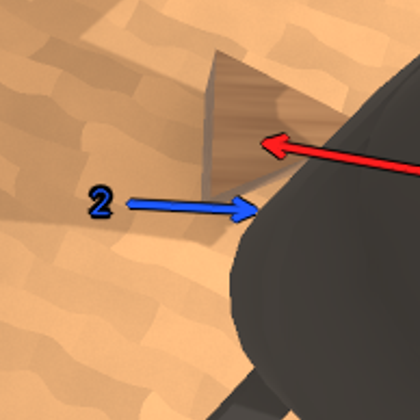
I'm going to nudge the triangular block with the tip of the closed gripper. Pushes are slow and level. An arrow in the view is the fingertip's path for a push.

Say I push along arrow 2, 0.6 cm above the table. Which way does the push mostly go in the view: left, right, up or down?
right

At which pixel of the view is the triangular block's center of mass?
(255, 140)

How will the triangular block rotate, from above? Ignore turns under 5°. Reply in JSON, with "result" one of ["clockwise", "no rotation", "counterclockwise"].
{"result": "counterclockwise"}
